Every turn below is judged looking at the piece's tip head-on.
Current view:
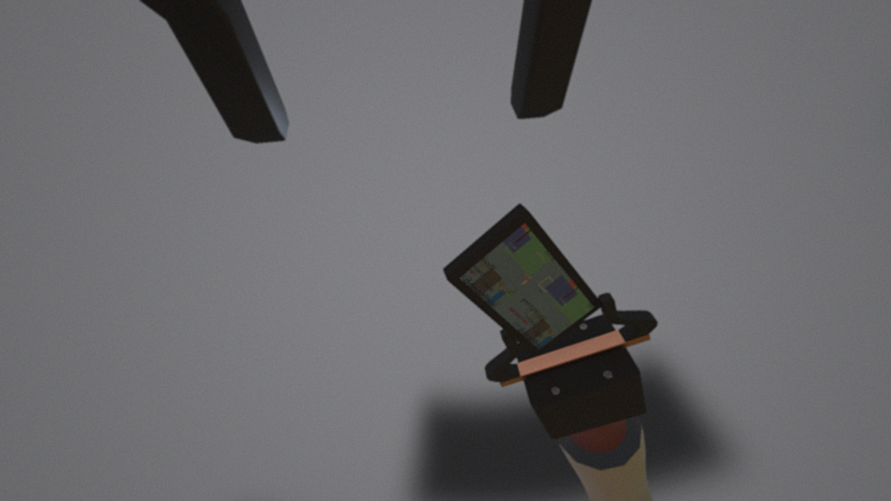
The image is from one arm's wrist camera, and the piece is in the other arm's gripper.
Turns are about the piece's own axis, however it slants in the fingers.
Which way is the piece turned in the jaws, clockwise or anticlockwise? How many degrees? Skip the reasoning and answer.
10.5° anticlockwise
